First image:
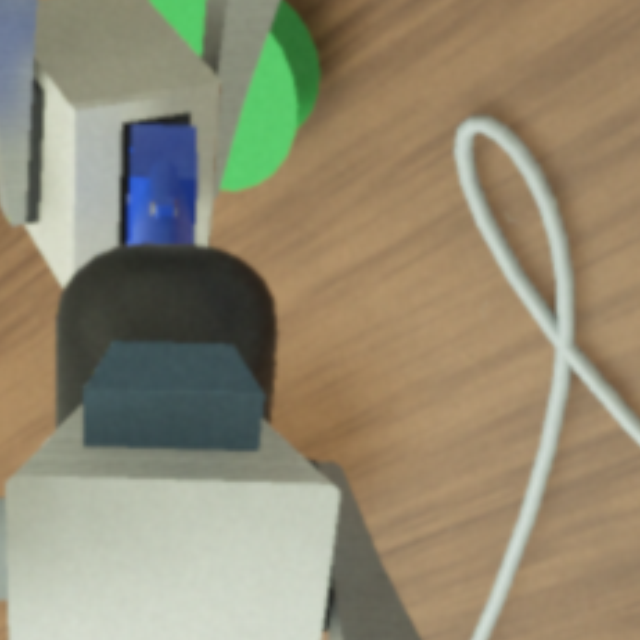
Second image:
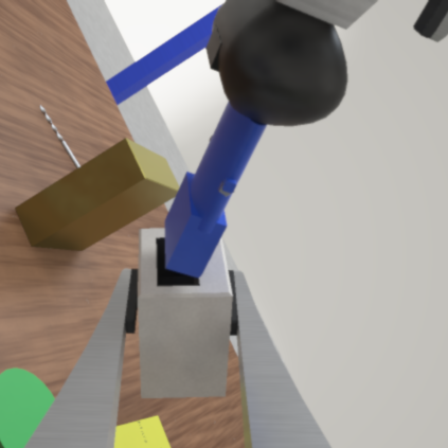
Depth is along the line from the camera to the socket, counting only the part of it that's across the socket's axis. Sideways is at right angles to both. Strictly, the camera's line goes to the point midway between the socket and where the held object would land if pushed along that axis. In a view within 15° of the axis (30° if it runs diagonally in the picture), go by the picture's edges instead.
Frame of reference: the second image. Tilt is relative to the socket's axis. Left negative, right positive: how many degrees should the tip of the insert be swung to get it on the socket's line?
21°
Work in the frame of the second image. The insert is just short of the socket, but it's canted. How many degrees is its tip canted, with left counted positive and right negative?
+21°
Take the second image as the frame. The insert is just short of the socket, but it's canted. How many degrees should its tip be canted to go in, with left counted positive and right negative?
-21°
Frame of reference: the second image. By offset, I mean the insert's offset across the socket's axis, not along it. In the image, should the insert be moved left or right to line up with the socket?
Left
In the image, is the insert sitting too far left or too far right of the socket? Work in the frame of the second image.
Right
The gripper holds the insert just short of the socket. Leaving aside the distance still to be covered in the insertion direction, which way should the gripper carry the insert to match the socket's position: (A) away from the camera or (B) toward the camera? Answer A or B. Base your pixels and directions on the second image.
A
